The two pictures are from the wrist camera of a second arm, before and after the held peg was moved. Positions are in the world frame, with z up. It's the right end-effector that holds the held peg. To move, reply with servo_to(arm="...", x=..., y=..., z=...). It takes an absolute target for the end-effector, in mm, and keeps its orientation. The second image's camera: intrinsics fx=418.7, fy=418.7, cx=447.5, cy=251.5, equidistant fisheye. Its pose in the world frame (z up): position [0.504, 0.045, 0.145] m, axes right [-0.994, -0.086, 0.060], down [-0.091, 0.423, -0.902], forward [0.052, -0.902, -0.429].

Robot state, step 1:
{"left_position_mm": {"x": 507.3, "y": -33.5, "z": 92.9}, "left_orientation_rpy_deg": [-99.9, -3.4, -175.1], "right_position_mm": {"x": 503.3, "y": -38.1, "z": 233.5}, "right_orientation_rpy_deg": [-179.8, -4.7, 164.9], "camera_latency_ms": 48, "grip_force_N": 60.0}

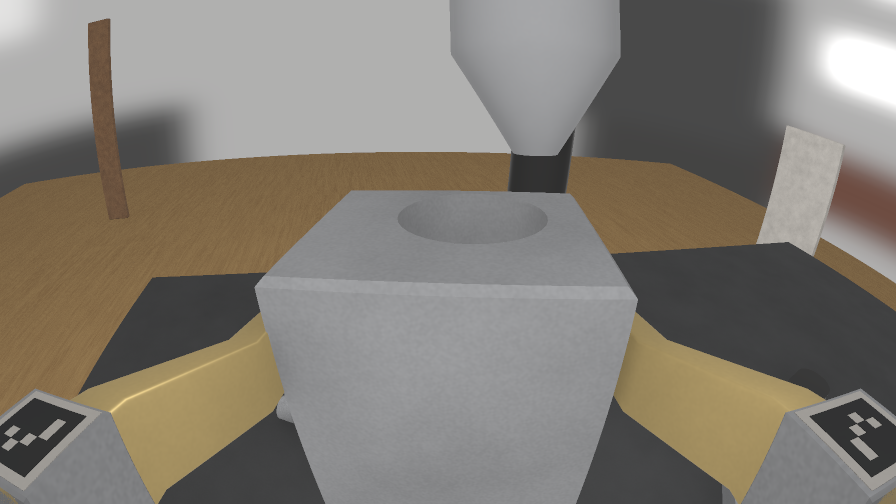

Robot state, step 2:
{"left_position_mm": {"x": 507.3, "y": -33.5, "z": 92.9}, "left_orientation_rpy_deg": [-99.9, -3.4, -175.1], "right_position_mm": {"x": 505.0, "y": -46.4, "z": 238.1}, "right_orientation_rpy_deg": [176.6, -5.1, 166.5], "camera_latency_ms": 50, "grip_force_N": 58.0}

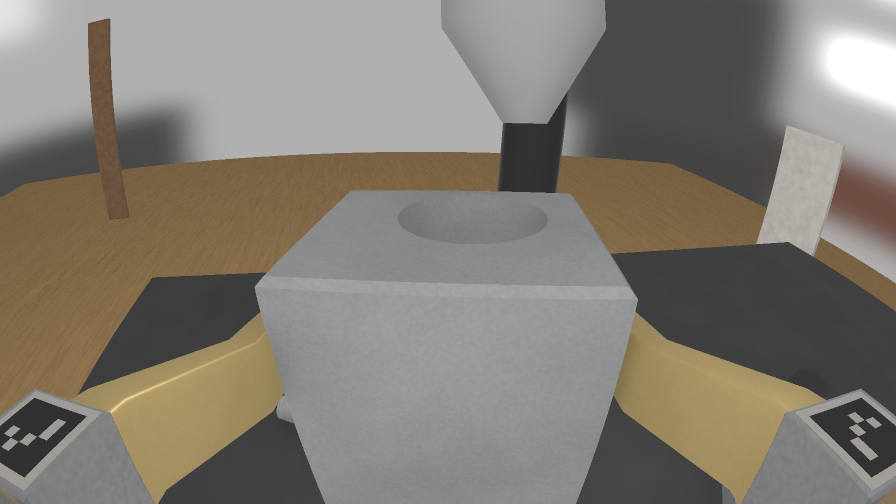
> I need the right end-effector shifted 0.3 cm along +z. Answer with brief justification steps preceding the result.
Now at {"x": 505.0, "y": -46.4, "z": 238.1}
Move by {"x": 0.0, "y": 0.0, "z": 3.0}
x: 505.0 + 0.0 = 505.0
y: -46.4 + 0.0 = -46.4
z: 238.1 + 3.0 = 241.1
Final answer: servo_to(arm="right", x=505.0, y=-46.4, z=241.1)
